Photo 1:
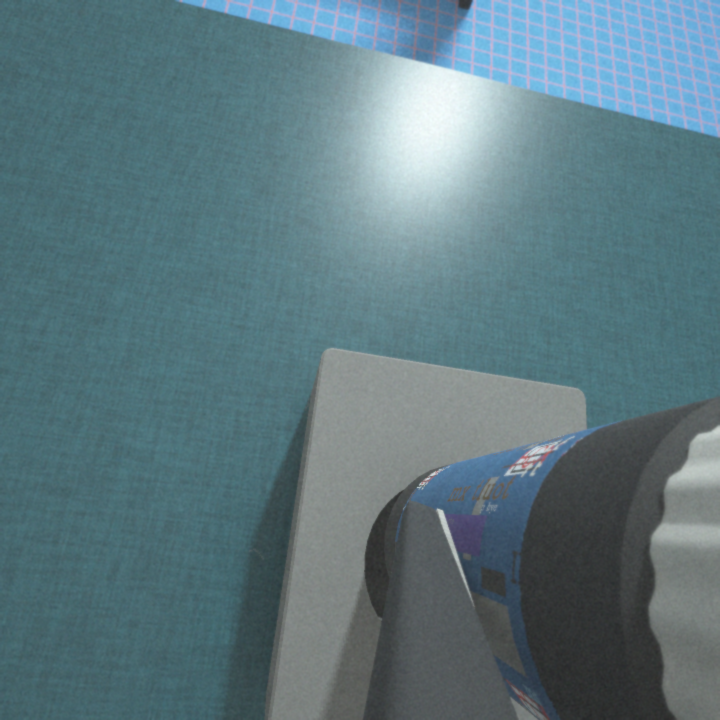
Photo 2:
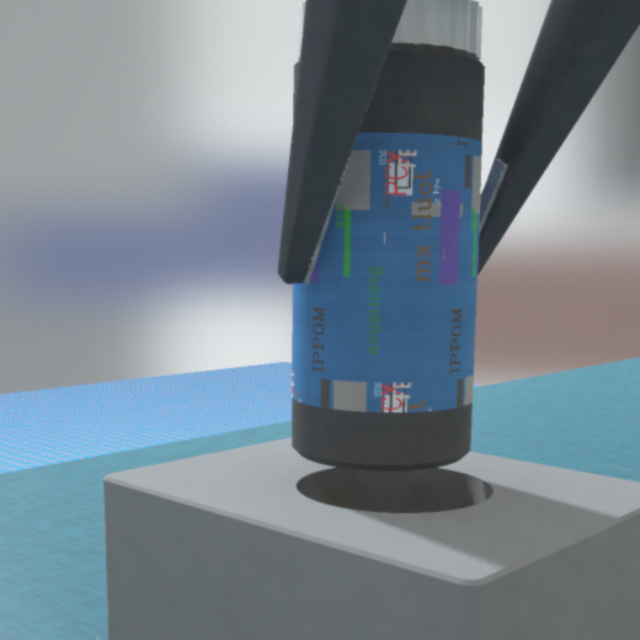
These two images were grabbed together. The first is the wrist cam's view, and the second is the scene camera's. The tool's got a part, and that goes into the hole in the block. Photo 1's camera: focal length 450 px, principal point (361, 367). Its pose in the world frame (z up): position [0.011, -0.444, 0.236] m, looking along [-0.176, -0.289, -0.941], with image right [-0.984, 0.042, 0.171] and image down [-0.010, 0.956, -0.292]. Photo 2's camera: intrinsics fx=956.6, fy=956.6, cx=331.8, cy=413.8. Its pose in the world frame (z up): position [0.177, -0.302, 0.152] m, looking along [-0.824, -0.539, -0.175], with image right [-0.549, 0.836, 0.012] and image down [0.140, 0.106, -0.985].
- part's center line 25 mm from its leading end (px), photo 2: (382, 360)
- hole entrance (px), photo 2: (394, 486)
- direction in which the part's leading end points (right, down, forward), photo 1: [-0.17, 0.29, 0.94]
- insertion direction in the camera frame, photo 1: [-0.17, 0.29, 0.94]
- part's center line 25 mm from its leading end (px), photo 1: (497, 554)
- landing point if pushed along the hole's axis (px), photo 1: (450, 544)
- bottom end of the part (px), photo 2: (380, 452)
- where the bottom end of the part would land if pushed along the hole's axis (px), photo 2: (380, 481)

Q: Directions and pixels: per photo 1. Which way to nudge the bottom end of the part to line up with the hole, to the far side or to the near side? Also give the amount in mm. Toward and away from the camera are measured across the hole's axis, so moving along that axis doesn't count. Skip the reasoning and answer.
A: 0.5 mm to the near side

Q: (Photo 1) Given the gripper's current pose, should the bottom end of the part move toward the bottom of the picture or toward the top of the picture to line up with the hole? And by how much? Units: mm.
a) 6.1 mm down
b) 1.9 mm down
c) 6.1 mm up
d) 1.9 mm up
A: a

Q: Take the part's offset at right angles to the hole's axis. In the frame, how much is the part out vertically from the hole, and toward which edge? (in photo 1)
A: 6.1 mm, toward the top edge
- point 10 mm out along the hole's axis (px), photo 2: (395, 449)
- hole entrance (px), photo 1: (445, 564)
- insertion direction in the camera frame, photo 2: [-0.01, 0.98, 0.17]
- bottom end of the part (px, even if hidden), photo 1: (460, 546)
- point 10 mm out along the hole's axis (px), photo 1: (457, 567)

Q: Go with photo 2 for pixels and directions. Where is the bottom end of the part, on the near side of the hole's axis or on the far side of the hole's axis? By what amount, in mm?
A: 4.8 mm to the far side

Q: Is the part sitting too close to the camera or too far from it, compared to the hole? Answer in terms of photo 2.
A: Too far
